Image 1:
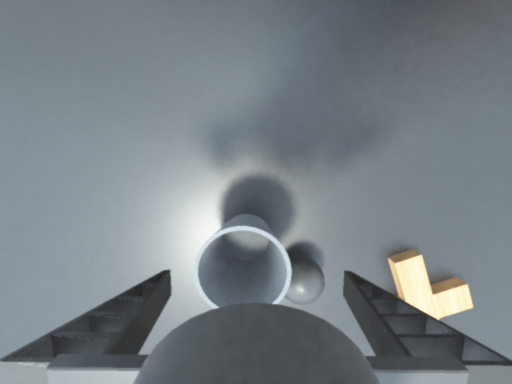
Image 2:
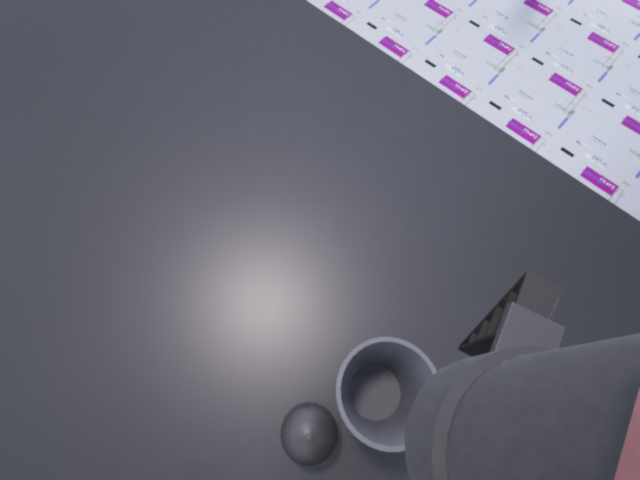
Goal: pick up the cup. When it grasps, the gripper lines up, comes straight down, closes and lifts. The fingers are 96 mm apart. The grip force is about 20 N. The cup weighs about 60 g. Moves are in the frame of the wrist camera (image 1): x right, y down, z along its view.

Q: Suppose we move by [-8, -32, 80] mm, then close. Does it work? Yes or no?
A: No
